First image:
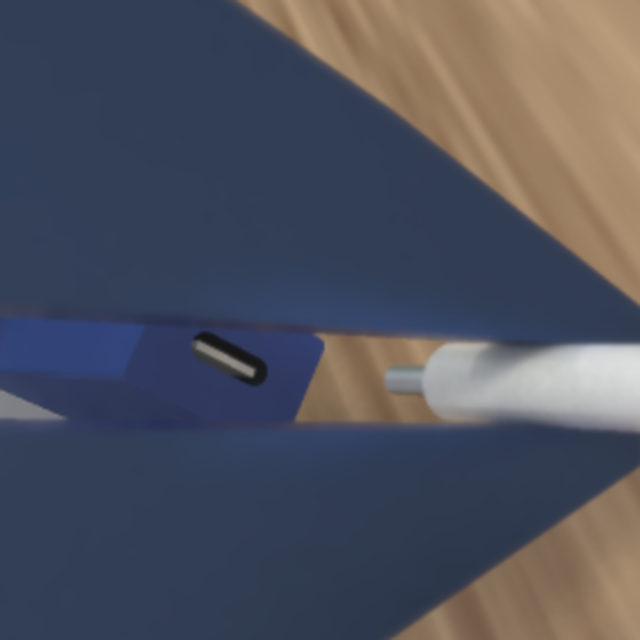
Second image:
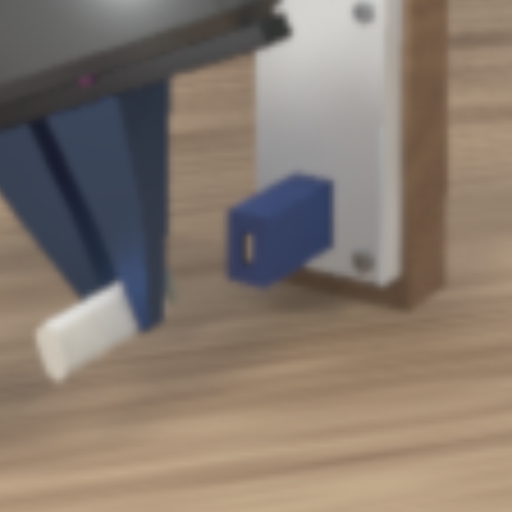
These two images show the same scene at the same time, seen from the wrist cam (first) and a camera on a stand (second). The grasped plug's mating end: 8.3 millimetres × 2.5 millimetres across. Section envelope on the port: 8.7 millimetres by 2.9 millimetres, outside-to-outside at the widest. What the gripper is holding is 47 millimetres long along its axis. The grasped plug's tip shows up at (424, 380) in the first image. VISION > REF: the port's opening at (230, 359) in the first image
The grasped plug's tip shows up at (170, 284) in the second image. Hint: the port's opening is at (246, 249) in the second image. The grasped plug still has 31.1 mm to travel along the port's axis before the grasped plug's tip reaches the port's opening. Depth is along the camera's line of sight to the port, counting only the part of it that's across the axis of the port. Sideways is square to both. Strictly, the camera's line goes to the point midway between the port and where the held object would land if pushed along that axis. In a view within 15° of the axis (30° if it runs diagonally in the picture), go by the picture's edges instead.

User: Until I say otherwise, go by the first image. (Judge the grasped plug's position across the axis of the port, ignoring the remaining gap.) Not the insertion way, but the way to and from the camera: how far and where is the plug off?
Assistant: 2 mm too close to the camera
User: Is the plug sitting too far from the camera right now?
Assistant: No
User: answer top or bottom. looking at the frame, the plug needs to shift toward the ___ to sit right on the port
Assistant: top
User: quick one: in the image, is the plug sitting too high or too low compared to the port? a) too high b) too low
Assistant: b
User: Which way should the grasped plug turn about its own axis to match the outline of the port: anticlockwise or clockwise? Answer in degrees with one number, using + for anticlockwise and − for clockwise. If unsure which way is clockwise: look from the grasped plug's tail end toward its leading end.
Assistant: -23
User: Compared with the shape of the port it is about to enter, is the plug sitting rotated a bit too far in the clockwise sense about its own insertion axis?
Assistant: No
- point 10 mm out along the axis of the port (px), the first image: (291, 360)
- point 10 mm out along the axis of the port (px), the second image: (224, 261)
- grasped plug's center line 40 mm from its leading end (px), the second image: (70, 341)
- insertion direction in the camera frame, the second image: [0.55, -0.11, 0.83]
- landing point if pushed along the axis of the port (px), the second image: (240, 244)
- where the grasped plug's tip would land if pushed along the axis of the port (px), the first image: (215, 372)
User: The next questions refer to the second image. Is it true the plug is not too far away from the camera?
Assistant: No
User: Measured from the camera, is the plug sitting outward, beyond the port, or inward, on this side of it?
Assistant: Outward
